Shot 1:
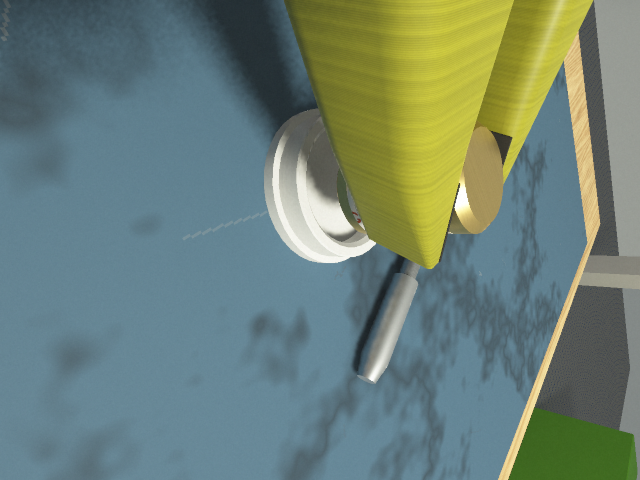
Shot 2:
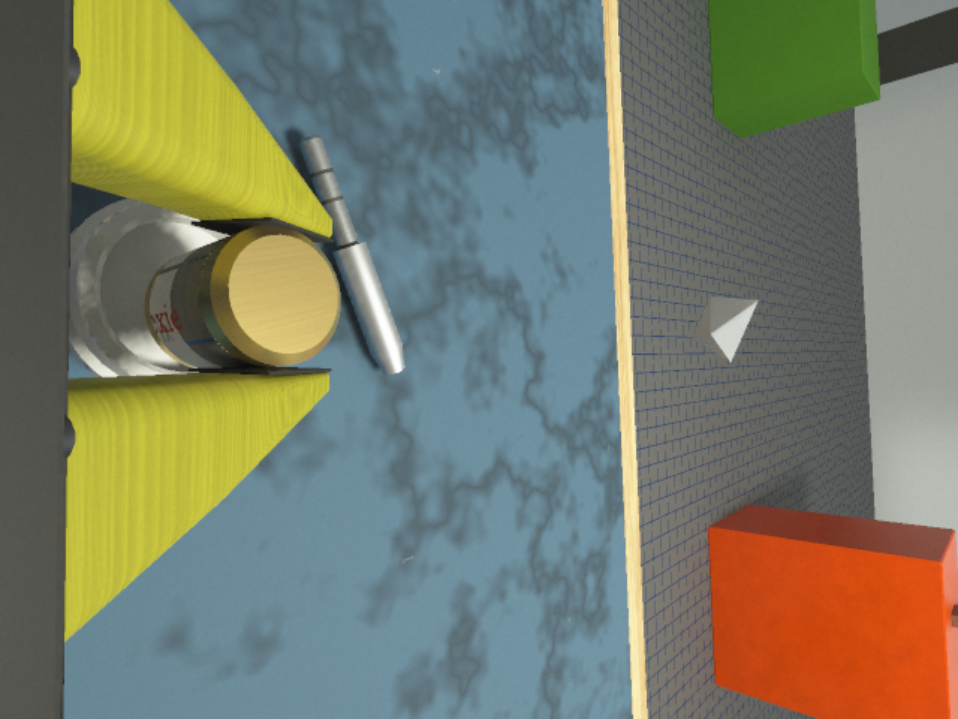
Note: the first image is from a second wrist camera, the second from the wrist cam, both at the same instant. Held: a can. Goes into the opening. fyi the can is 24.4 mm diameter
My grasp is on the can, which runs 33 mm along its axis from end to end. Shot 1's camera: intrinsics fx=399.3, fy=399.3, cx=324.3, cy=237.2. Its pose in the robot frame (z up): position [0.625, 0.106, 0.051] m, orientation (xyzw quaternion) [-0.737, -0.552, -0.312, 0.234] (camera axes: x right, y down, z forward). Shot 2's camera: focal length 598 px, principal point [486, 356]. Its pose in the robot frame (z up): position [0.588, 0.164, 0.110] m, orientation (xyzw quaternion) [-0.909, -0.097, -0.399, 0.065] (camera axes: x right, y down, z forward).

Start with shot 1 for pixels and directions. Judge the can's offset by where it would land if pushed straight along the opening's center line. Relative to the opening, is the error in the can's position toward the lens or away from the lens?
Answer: Toward the lens
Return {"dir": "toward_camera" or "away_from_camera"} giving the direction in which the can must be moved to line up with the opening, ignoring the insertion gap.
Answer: {"dir": "away_from_camera"}
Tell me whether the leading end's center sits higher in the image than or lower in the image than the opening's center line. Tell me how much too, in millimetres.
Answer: 1.5 mm lower
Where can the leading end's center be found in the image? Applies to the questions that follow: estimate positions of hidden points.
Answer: [362, 188]
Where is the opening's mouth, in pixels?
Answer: [351, 184]
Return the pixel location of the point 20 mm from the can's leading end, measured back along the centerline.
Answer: [429, 181]
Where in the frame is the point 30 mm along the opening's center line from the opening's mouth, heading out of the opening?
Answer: [450, 172]
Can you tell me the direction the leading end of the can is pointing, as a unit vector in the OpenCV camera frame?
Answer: [-0.72, 0.00, 0.69]
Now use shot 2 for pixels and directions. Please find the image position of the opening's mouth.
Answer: [191, 294]
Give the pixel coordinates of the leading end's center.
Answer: [204, 311]
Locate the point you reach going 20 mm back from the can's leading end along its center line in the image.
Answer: [251, 302]
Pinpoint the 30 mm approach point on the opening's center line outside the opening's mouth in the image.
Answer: [258, 276]
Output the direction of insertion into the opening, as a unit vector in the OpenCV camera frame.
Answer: [-0.74, 0.04, 0.67]
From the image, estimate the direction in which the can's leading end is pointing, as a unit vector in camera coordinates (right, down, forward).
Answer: [-0.74, 0.04, 0.67]
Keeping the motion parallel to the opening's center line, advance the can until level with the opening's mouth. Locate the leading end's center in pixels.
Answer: [191, 314]
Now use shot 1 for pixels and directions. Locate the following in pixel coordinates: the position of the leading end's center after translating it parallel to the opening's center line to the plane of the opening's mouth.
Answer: [342, 190]
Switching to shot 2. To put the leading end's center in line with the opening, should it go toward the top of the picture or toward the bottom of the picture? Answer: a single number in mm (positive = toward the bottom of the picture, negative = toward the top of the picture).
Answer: -4.2
